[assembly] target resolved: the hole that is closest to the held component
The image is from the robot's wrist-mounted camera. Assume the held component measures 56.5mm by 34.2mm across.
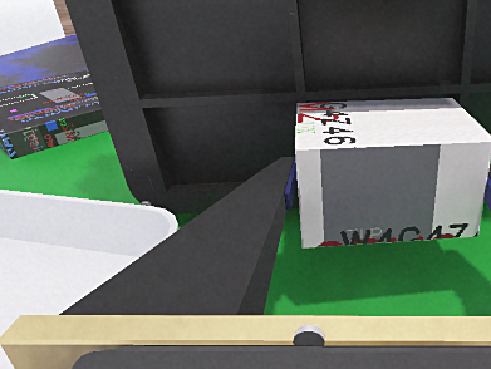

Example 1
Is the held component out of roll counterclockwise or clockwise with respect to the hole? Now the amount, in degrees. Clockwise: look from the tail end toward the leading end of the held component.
2° clockwise

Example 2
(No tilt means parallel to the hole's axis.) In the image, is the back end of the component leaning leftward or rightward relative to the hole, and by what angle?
Rightward, 4°

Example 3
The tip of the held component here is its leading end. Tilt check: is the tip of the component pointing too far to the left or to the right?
left

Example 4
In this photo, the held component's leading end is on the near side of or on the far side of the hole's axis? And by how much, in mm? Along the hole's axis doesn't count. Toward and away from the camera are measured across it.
6 mm to the near side

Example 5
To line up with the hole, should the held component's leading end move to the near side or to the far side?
Far side

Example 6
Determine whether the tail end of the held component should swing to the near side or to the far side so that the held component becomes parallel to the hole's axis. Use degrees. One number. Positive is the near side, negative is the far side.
0
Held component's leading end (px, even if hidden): (374, 143)
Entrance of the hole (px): (383, 141)
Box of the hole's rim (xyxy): [306, 93, 460, 185]
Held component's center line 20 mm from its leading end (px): (383, 166)
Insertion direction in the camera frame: [-0.03, -0.48, 0.88]
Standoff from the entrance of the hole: 13 mm
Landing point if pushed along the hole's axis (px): (372, 130)
